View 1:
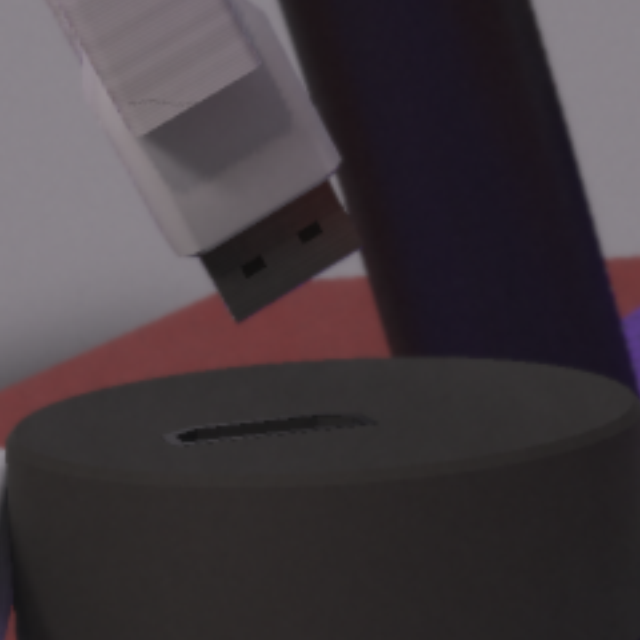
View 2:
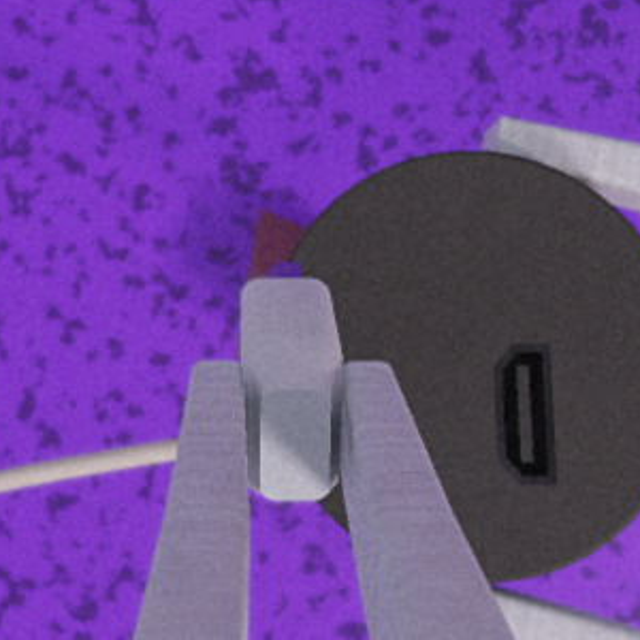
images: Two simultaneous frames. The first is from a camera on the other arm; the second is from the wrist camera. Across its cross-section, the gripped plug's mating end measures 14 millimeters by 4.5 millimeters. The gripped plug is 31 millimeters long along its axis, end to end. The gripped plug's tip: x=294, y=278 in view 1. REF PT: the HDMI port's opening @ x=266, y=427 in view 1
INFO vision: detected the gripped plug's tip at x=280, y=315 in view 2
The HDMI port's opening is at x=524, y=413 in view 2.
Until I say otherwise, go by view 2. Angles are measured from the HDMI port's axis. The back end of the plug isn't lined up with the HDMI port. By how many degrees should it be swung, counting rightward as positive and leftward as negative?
-13°
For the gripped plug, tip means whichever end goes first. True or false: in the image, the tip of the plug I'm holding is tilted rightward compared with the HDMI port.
False
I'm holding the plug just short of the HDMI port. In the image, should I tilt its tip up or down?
Down
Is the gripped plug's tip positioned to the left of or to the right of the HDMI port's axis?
Left
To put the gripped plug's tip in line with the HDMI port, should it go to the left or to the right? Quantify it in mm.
Right, 28 mm
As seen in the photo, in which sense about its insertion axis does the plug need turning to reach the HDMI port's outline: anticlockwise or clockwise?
anticlockwise
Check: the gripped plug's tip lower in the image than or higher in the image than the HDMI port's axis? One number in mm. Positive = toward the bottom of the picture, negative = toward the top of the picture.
-11
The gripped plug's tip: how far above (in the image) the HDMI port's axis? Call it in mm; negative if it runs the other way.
11
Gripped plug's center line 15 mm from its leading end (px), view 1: x=224, y=148
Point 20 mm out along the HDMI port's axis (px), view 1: x=250, y=169
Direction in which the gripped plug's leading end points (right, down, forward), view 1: [0.44, 0.85, 0.29]
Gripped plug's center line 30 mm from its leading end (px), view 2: x=294, y=438
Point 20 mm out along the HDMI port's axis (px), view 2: x=516, y=412
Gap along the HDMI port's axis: 8 mm
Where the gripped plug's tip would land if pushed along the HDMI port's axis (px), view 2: x=293, y=319
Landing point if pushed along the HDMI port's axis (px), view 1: x=300, y=365
